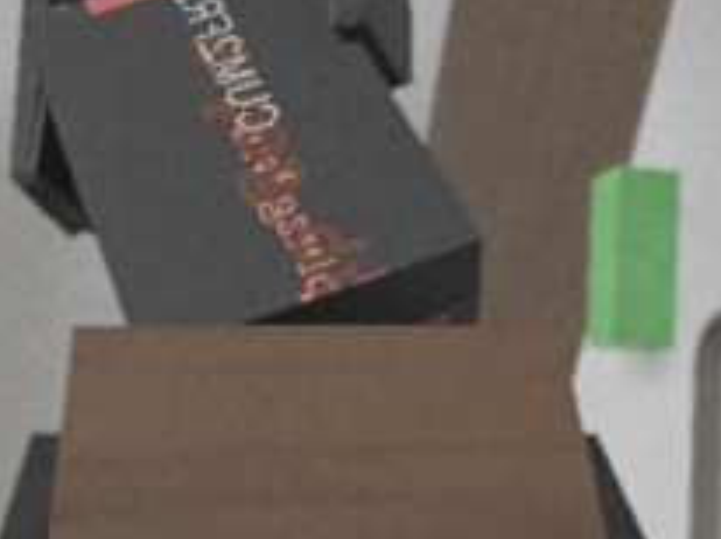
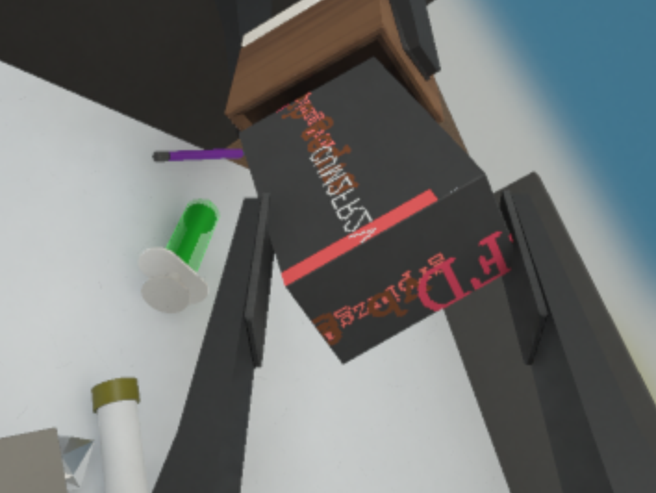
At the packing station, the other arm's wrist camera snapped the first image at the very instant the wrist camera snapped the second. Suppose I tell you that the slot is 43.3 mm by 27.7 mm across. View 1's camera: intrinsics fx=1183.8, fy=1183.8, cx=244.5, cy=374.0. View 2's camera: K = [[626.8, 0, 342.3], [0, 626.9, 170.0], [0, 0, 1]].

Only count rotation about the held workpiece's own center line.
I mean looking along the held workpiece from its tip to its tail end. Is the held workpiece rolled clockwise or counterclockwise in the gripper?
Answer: Clockwise

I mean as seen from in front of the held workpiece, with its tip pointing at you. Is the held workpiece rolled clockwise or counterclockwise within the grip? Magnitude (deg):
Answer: 24.3° clockwise

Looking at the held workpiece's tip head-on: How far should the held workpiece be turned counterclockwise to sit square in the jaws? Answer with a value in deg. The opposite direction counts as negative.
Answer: 24.3

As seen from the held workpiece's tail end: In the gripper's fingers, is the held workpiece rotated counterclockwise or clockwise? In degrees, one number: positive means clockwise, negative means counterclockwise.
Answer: -24.3
